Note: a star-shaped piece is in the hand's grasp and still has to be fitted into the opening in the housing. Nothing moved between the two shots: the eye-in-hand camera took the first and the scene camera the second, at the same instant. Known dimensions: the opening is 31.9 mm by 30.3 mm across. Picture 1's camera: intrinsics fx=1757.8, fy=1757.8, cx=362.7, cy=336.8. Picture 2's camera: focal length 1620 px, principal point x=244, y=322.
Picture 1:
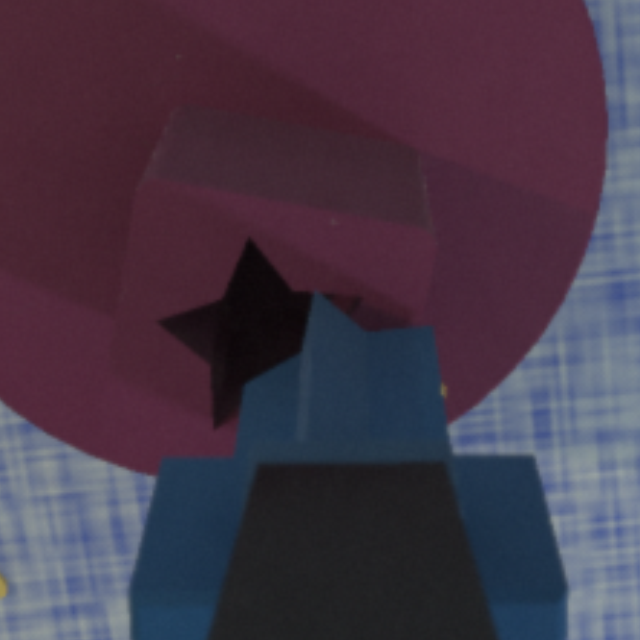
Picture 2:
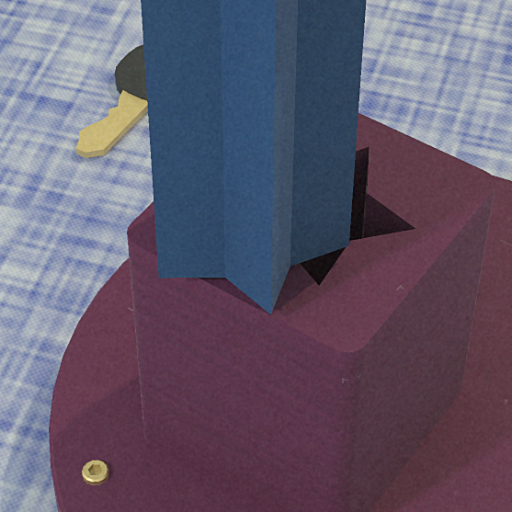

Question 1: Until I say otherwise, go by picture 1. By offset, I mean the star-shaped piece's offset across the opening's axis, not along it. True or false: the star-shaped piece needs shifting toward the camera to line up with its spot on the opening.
True

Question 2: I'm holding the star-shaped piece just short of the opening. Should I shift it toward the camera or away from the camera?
I should shift it toward the camera.

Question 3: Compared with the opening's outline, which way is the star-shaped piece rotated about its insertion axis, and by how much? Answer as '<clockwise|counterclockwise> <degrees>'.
counterclockwise 11

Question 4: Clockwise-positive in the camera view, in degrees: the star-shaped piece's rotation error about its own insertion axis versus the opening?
-11°

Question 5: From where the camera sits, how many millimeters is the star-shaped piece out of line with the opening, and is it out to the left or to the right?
13 mm, to the right

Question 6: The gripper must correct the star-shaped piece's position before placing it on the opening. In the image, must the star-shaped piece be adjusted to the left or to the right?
To the left

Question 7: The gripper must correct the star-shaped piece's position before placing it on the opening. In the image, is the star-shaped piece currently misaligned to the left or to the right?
To the right
